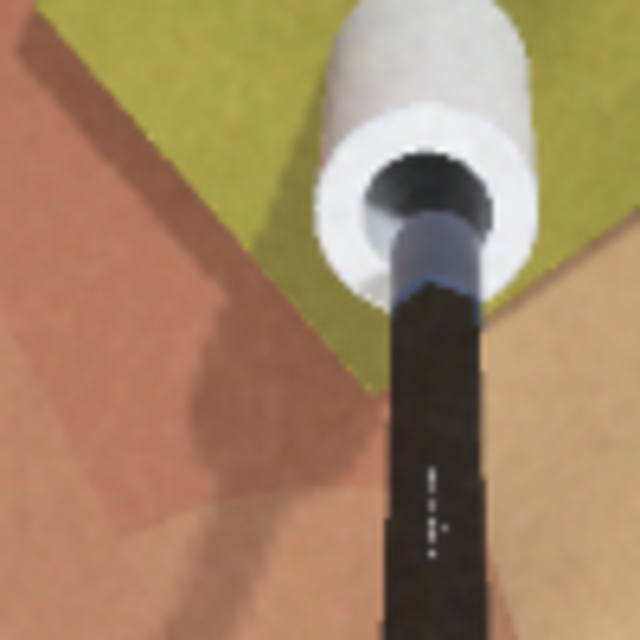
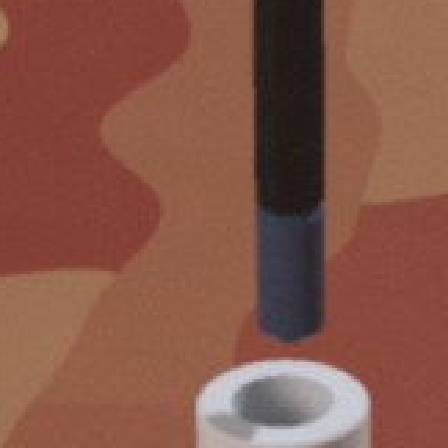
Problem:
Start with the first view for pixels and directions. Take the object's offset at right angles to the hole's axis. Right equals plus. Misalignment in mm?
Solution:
1 mm
